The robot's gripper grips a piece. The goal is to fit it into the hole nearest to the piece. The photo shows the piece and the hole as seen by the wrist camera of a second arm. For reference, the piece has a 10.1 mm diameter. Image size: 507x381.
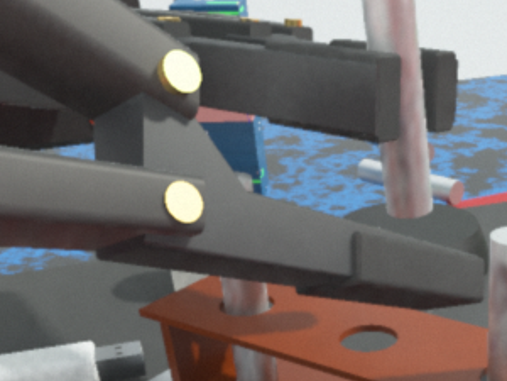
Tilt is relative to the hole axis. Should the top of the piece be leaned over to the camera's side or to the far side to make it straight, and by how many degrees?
To the far side, 5.0 degrees.
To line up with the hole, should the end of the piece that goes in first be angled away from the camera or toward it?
toward
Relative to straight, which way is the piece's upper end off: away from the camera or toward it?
Its upper end is off toward the camera.
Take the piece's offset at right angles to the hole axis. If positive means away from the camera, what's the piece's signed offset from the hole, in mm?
+12.1 mm
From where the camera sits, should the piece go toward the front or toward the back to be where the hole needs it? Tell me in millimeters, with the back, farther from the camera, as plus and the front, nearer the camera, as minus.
-12.1 mm
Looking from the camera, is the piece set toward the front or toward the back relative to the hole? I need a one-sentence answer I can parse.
It is set toward the back.
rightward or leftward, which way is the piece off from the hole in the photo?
rightward
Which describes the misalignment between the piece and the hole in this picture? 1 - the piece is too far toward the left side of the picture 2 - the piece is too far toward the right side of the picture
2
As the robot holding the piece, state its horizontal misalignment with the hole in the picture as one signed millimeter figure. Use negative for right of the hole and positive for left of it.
-10.3 mm
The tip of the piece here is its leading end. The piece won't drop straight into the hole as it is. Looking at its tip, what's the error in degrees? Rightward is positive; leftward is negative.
+4.2°
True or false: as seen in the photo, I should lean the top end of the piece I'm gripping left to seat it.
False
